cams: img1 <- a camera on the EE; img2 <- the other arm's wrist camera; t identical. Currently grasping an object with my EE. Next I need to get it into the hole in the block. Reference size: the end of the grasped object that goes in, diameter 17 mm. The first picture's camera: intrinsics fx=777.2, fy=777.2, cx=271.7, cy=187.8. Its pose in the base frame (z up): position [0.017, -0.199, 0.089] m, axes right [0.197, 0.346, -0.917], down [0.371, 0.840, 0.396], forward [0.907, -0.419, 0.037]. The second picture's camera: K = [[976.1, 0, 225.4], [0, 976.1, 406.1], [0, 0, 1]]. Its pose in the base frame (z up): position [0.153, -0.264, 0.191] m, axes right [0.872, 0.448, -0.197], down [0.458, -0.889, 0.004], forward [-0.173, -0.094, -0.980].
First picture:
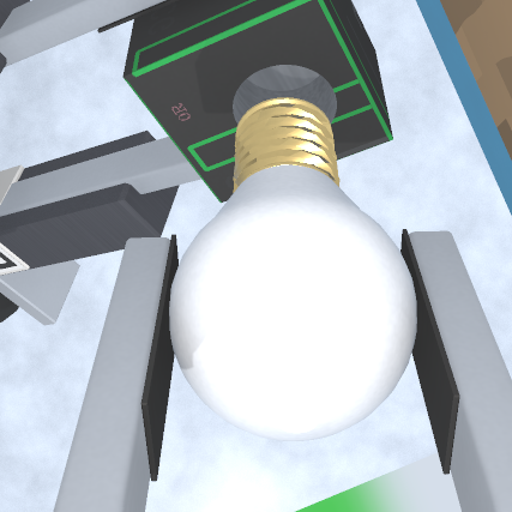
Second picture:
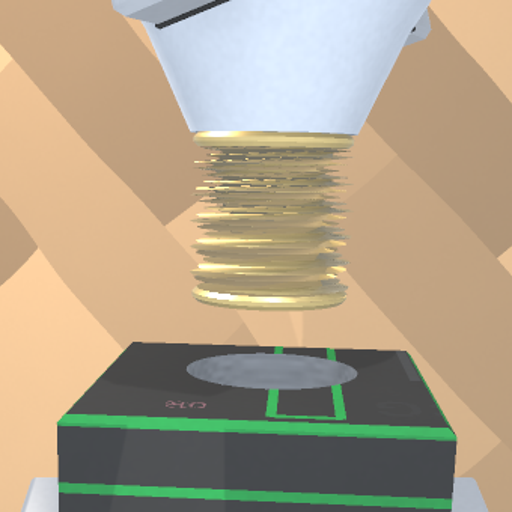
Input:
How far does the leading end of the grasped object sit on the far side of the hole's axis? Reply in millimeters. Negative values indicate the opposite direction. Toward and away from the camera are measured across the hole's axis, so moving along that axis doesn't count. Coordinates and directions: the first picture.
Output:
-0.4

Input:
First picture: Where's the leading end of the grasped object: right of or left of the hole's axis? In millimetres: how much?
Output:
Left, 0.4 mm

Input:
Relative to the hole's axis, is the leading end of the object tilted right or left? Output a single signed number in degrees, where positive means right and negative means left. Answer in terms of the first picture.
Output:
0
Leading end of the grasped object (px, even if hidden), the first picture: [283, 134]
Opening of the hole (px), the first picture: [284, 107]
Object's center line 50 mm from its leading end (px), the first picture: [296, 396]
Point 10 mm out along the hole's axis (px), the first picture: [286, 145]
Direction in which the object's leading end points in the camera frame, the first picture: [-0.02, -0.70, 0.71]
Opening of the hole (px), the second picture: [271, 369]
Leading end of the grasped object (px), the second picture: [268, 300]
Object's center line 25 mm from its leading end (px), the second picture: [276, 50]
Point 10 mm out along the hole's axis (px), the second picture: [274, 277]
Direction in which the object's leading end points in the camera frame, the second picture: [-0.02, 0.97, 0.24]
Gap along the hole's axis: 7.6 mm
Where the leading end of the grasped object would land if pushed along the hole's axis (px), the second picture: [266, 370]
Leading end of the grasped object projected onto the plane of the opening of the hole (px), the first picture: [282, 106]
